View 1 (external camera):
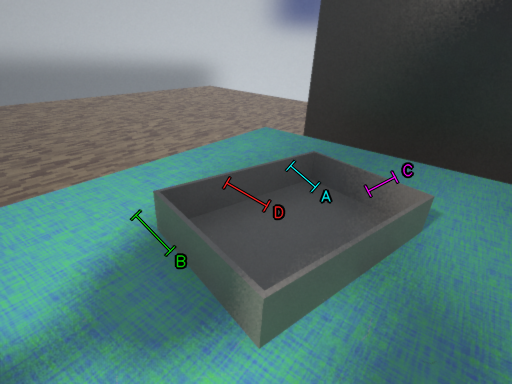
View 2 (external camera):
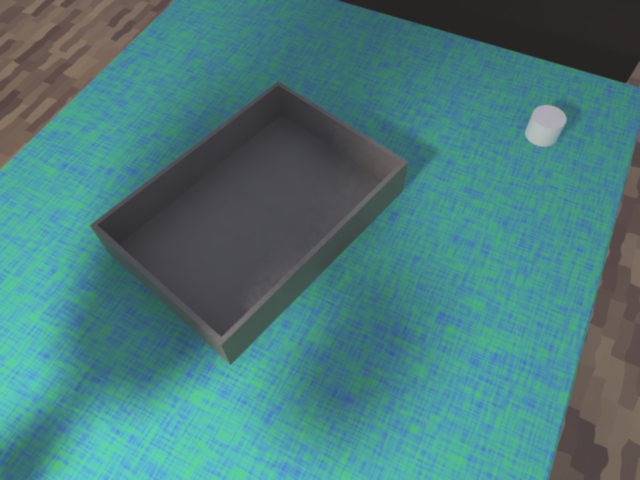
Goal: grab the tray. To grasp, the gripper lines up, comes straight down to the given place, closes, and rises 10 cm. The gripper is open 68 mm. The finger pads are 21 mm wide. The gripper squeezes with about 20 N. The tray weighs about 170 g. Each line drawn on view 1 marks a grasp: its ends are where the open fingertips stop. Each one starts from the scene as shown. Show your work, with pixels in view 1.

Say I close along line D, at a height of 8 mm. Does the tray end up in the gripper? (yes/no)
Open fingertips: [226, 182] and [266, 205]
Way in: clear.
The fingers overlap it by 31 mm from their tips.
Width at the pads: 4 mm
Once gripped, the pads press on it head-on.
Weight: about 170 g
Center of mass: [296, 220], 71 mm horizontally from the middle of where it's gripped
The pads can hold that.
Answer: yes

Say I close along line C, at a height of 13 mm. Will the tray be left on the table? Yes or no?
Open fingertips: [368, 191] and [394, 177]
Way in: a finger hits the tray at [361, 169].
Answer: Yes

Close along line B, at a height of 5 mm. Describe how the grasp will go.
Open fingertips: [135, 215] and [170, 250]
Way in: a finger hits the tray at [179, 210].
Answer: A finger hits the tray on the way in.
